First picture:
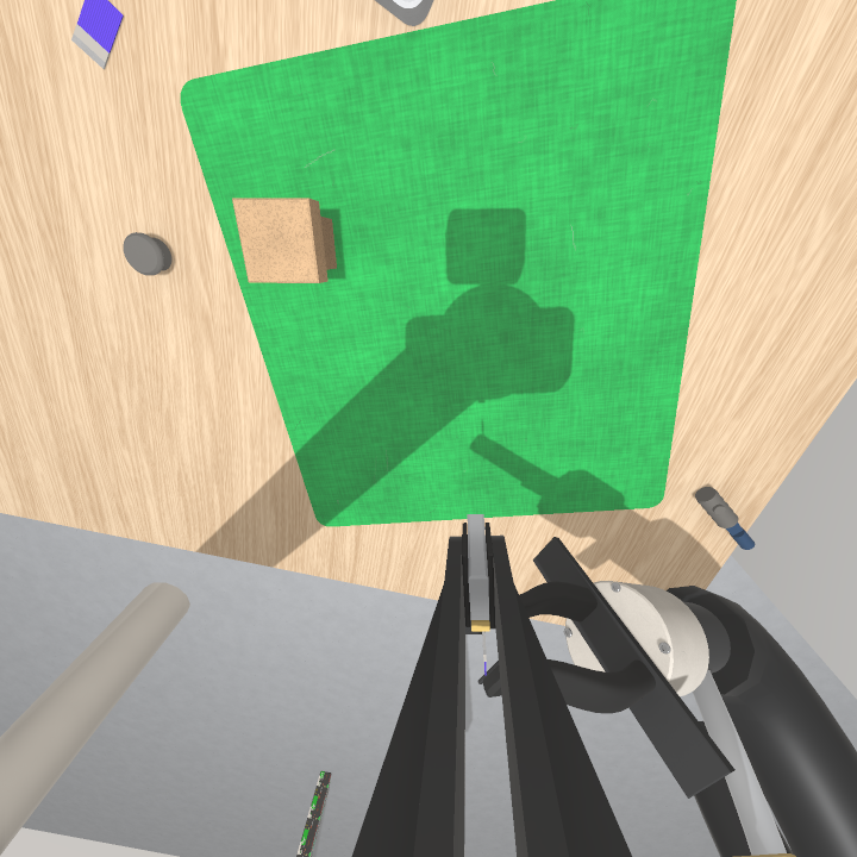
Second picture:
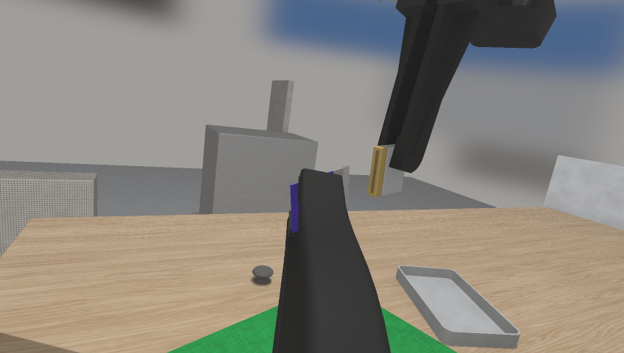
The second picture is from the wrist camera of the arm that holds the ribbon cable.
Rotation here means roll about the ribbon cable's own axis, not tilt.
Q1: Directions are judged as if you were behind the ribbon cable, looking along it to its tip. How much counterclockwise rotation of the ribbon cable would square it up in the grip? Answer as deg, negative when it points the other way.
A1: -22
